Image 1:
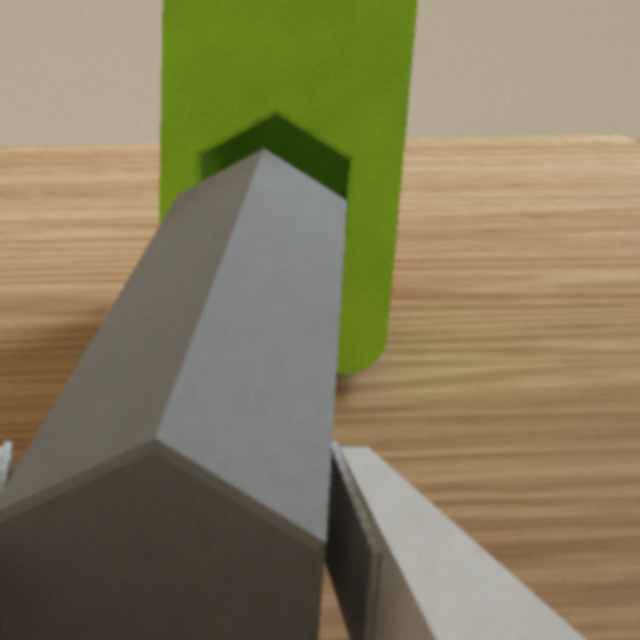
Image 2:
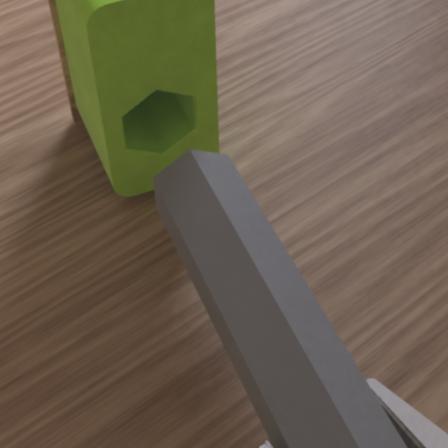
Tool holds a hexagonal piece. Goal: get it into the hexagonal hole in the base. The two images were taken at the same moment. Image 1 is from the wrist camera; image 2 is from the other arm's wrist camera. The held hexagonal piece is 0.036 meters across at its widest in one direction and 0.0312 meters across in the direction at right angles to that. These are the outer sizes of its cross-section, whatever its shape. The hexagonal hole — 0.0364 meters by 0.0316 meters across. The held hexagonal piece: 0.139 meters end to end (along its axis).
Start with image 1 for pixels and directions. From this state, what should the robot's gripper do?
It's lined up and straight, so push it straight in.

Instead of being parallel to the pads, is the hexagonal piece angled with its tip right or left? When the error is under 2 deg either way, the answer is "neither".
right

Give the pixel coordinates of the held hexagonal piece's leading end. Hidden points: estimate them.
(259, 244)

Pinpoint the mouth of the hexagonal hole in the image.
(272, 201)

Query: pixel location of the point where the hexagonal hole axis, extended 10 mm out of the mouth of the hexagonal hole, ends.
(269, 212)

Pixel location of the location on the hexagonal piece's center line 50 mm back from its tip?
(235, 325)

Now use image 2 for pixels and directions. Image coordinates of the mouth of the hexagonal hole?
(160, 124)

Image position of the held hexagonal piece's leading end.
(191, 180)

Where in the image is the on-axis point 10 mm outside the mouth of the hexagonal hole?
(168, 139)

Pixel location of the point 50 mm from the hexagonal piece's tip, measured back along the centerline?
(241, 273)

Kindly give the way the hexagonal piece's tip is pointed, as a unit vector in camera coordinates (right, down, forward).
[-0.37, -0.67, 0.65]

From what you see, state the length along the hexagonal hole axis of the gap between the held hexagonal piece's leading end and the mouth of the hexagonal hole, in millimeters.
36.1 mm

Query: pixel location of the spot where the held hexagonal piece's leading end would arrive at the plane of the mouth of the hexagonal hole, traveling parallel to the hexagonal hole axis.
(160, 124)

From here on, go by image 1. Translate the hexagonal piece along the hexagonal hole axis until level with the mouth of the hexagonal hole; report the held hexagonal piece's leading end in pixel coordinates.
(271, 201)

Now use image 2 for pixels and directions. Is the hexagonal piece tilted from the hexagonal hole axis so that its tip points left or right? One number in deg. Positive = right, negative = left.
0
